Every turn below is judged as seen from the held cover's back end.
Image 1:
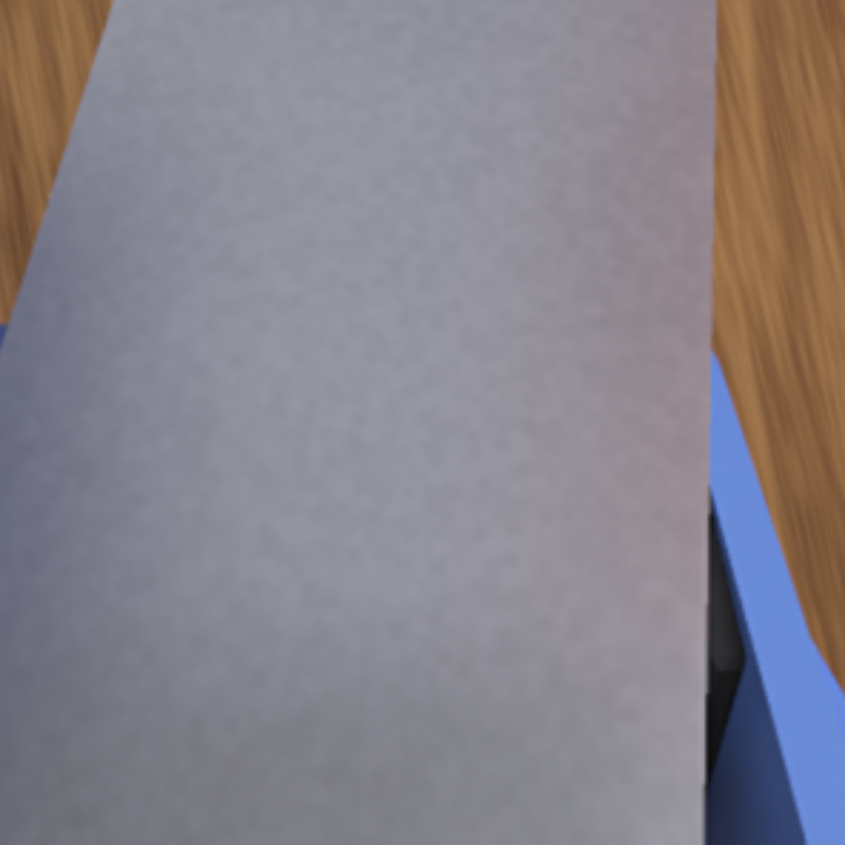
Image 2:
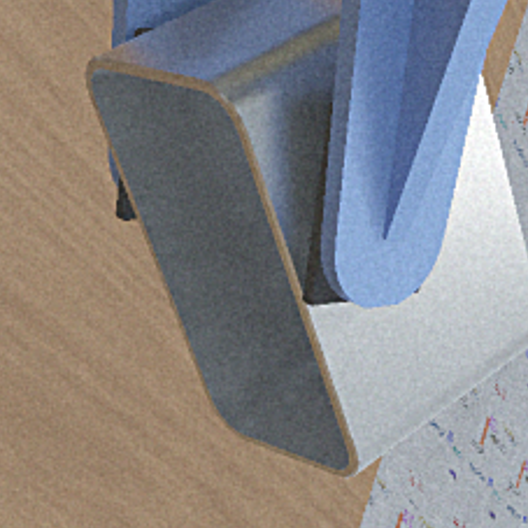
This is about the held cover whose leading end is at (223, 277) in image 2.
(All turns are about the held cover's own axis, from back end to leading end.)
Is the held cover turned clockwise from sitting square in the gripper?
yes
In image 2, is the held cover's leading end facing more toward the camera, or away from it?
toward
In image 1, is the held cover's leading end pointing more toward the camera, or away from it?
away
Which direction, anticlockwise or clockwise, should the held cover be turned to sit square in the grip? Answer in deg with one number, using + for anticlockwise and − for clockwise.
7.6
